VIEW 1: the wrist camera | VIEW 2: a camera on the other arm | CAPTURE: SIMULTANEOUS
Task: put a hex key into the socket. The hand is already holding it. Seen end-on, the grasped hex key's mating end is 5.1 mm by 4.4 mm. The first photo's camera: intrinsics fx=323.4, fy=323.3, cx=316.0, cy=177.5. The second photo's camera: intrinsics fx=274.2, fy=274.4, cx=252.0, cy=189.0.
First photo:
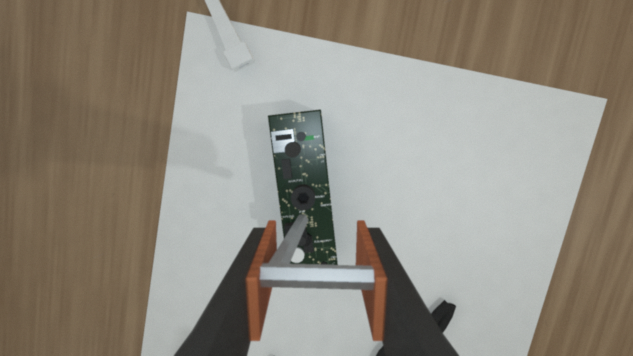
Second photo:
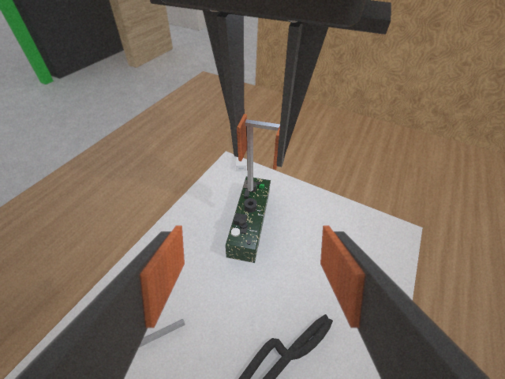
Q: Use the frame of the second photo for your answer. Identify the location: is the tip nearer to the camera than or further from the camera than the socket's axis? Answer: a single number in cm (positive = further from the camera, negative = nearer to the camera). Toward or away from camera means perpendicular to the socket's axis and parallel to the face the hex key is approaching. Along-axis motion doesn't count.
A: -0.43
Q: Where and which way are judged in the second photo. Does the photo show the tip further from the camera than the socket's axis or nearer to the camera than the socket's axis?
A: nearer
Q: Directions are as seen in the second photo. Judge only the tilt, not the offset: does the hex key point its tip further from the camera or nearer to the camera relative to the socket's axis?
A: nearer
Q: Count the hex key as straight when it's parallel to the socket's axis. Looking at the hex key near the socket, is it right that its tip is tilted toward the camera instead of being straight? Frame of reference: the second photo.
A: Yes
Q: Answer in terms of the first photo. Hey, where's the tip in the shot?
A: x=302, y=219
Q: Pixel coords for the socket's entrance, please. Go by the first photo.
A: x=303, y=198
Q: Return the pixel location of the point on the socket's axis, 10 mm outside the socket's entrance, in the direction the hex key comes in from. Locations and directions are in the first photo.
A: x=302, y=203
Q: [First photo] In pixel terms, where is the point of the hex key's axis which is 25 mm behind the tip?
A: x=294, y=234
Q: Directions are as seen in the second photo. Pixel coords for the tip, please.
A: x=250, y=189
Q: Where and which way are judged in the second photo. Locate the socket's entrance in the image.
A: x=250, y=203
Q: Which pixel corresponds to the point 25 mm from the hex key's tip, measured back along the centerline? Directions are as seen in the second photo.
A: x=250, y=166
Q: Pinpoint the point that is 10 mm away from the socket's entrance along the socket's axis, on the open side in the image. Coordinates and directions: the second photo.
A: x=250, y=195
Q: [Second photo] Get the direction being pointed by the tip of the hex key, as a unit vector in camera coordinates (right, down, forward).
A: [0.01, 0.74, 0.67]
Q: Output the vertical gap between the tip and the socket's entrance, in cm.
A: 2.27
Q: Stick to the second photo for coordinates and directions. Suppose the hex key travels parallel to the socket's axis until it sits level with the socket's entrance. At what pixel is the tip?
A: x=249, y=206
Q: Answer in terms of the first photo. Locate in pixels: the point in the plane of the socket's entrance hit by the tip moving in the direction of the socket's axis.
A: x=304, y=207
